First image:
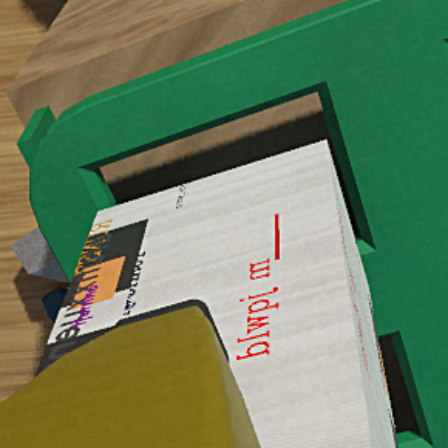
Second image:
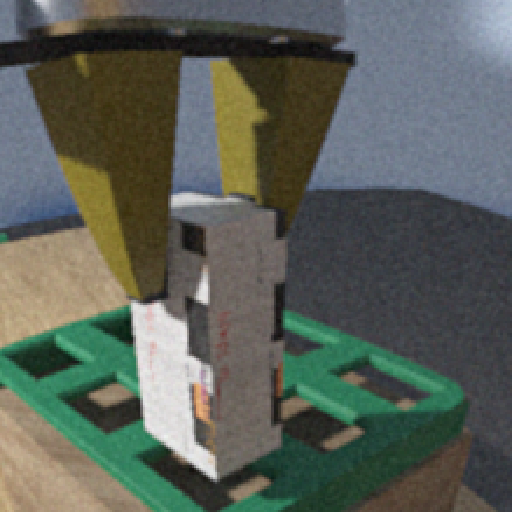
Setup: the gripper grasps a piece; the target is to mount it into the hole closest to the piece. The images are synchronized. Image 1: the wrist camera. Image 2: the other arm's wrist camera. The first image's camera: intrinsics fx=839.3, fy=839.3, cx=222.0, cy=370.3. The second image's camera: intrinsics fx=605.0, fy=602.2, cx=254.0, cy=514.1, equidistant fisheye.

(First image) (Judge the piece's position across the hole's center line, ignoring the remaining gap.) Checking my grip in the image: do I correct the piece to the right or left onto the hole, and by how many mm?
Left, 1.3 mm
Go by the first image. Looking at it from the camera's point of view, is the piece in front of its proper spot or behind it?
behind
